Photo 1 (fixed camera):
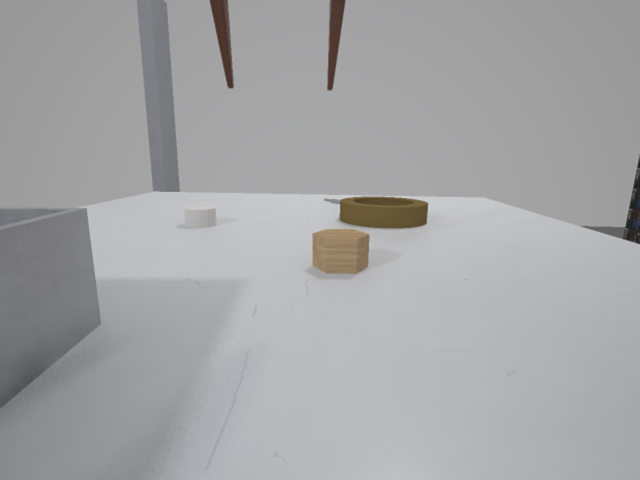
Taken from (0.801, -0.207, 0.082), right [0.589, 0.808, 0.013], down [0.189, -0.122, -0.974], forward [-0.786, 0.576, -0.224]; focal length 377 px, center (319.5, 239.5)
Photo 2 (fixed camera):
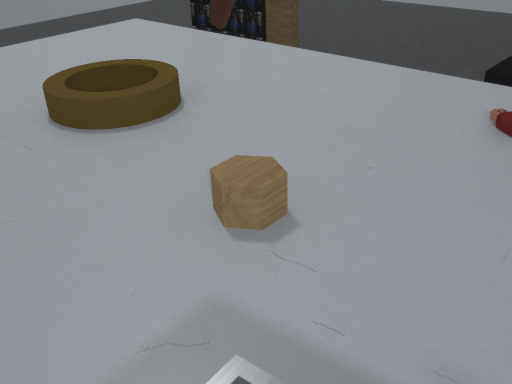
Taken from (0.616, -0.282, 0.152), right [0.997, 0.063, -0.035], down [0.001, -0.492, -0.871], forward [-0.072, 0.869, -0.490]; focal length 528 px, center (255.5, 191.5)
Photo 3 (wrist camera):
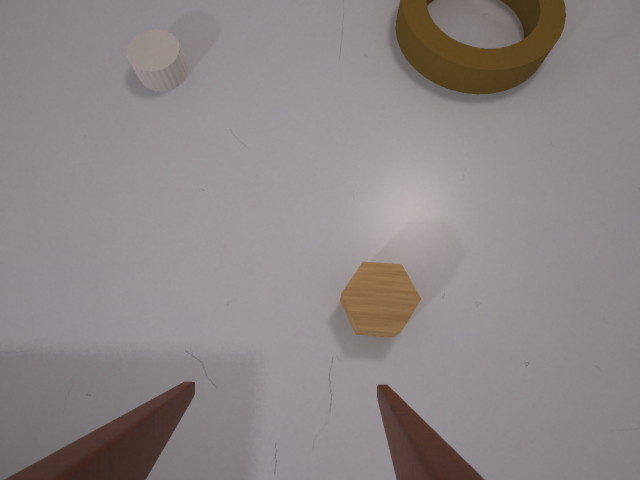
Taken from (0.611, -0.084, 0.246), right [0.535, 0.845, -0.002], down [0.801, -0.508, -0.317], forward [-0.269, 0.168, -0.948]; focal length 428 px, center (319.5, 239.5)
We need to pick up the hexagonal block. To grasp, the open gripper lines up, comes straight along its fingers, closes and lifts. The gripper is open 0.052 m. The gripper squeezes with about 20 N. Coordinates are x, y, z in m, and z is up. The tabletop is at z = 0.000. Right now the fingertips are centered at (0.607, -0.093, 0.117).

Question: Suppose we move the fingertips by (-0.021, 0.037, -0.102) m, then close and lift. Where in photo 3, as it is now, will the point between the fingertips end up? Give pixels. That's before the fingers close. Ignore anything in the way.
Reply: (339, 312)

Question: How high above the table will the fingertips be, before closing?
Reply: 0.014 m

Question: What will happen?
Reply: A finger hits the hexagonal block on the way in.

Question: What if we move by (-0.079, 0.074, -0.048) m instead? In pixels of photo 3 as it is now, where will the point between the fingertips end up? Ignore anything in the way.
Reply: (342, 148)

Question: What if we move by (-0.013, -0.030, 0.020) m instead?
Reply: (143, 414)

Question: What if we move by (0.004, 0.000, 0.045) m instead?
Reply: (278, 413)

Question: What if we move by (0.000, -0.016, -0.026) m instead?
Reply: (251, 415)

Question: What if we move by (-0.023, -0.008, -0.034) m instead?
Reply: (244, 345)

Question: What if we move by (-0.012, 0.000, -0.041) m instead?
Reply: (278, 359)

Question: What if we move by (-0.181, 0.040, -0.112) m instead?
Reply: (209, 109)

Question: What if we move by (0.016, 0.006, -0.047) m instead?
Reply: (329, 416)
